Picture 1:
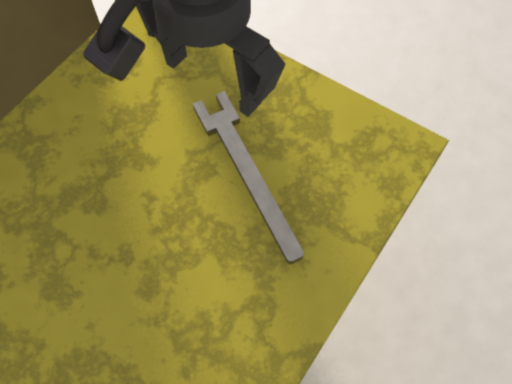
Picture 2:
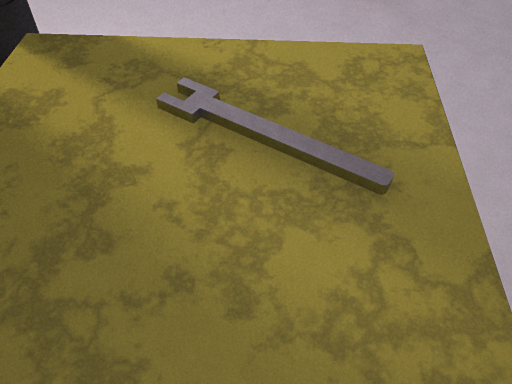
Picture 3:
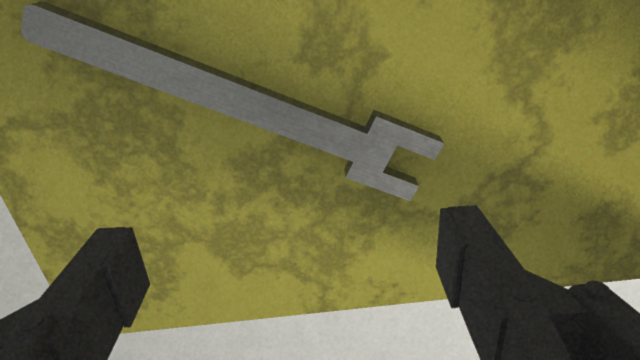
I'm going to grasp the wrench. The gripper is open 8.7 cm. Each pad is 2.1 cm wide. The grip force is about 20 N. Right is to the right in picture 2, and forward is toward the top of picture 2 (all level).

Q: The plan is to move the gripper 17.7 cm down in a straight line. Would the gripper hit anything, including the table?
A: Yes
